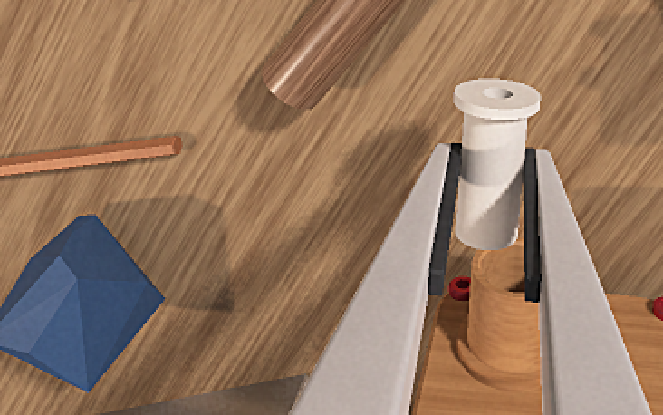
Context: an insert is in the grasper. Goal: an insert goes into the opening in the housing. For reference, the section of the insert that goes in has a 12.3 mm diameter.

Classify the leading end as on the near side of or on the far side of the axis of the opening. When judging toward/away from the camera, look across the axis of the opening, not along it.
near side
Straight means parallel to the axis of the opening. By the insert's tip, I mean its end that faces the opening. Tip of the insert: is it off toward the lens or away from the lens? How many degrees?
Toward the lens, 3.9°
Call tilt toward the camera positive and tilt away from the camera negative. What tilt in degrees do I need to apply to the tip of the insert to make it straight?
-3.9°
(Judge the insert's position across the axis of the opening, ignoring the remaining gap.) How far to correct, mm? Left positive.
-6.9 mm
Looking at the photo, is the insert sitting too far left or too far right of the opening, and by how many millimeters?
Too far left, 6.9 mm
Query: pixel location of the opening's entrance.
[518, 265]
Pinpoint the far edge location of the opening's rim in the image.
[519, 242]
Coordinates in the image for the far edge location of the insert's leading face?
[488, 217]
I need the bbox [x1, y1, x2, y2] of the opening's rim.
[480, 242, 556, 291]
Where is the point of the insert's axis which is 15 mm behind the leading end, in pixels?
[492, 161]
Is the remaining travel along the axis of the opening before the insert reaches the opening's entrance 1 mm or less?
no
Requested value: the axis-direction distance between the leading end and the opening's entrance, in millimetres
11.4
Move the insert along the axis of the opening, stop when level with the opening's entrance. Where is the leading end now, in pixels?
[483, 283]
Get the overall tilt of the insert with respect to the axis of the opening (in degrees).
4.0
